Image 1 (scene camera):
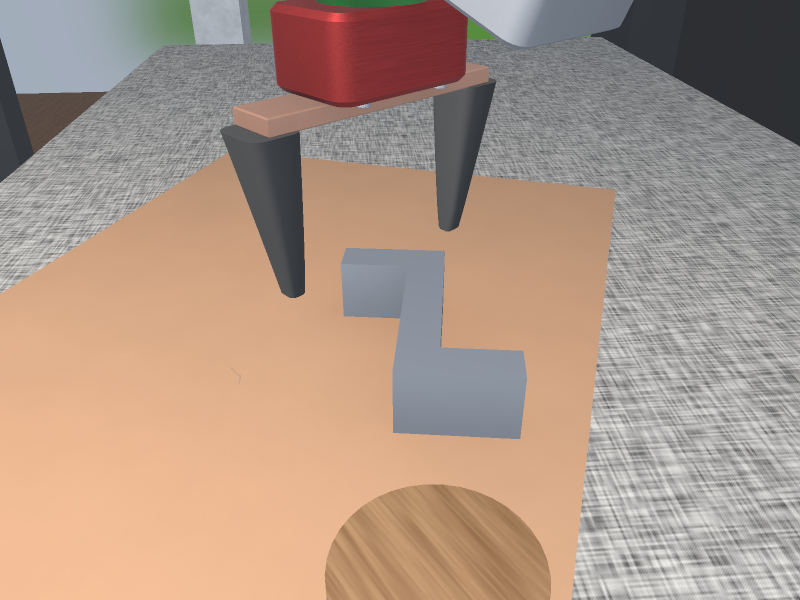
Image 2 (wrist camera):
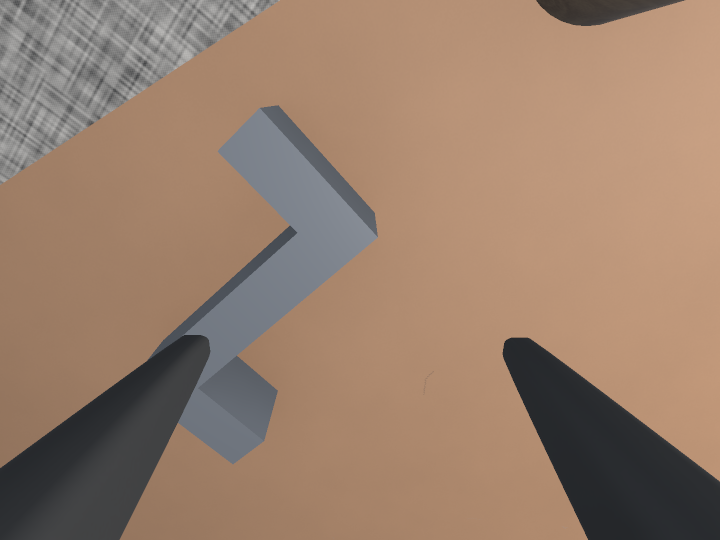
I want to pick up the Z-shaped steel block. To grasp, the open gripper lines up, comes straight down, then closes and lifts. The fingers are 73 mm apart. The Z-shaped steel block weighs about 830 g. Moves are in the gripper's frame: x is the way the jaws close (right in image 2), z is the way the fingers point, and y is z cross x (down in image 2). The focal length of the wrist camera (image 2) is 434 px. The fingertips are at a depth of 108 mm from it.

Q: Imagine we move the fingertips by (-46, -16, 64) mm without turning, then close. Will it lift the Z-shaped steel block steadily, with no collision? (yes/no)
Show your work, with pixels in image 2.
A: Open fingertips: (133, 214) and (331, 216)
Their height above the table: 12 mm
Way in: a finger hits the Z-shaped steel block at (330, 239).
Answer: no
